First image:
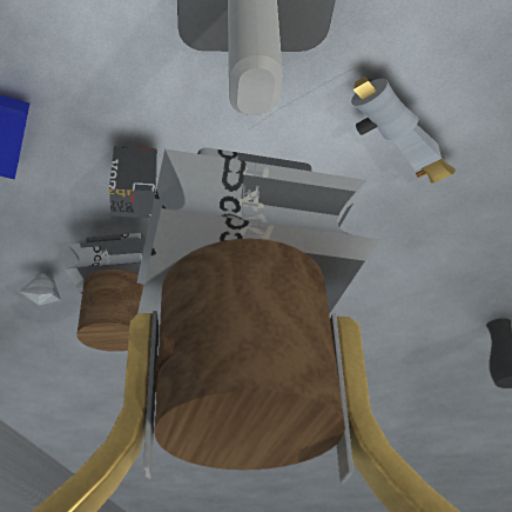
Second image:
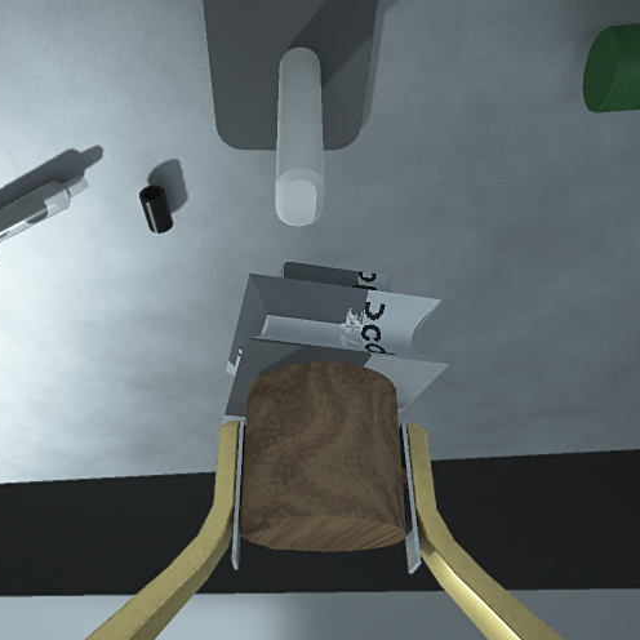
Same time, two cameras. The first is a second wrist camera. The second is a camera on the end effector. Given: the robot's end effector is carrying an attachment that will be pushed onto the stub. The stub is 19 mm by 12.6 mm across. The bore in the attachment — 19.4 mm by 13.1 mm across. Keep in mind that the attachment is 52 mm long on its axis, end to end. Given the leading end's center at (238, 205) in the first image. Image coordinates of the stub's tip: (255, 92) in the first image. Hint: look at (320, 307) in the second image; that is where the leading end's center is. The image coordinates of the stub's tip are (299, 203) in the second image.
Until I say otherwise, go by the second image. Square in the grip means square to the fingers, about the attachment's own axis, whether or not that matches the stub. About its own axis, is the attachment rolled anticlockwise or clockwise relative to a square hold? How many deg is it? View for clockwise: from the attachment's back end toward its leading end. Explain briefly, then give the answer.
Across its leading end, its midline runs from (270, 300) to (369, 313)
Square in the fingers, that would run from (269, 306) to (371, 308)
So it's rolled about 11° clockwise
Answer: Clockwise, 11 degrees
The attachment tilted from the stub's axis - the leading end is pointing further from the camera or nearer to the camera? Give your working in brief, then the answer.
Leading end at (320, 307)
50 mm back along its center line: (321, 527)
If it were straight, that would be at (325, 520)
The difference has a component of 8.0 px further from the camera
At about 1.68 px/mm, that's 8.0 / 1.68 = 4.8 mm
Its back end leans asin(4.8 / 50) = 6° that way, so its leading end points nearer to the camera
Answer: Nearer
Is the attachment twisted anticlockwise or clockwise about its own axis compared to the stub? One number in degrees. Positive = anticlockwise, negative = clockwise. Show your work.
Across its leading end, its midline runs from (270, 300) to (369, 313)
Matched to the stub, that would run from (269, 306) to (371, 308)
So it's rolled about 11° clockwise
Answer: -11
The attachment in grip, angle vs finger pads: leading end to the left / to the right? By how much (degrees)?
Right, 1 degree
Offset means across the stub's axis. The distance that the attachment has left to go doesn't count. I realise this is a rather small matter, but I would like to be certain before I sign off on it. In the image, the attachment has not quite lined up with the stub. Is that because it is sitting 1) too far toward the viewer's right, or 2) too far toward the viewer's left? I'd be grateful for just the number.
1
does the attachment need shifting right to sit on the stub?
no
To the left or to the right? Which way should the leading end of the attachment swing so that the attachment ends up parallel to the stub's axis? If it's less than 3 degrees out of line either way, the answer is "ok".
ok
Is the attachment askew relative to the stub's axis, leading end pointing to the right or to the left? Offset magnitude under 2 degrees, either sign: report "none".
none
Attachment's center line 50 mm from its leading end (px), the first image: (248, 425)
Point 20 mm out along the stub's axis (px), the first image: (258, 154)
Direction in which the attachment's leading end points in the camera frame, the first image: [0.02, -0.80, 0.60]
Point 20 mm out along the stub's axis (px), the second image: (299, 260)
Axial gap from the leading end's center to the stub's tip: 34.5 mm
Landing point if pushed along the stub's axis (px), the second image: (317, 204)
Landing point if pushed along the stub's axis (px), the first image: (236, 92)
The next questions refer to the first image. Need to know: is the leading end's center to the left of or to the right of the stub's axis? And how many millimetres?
Left, 4.7 mm
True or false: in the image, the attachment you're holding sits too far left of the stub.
True
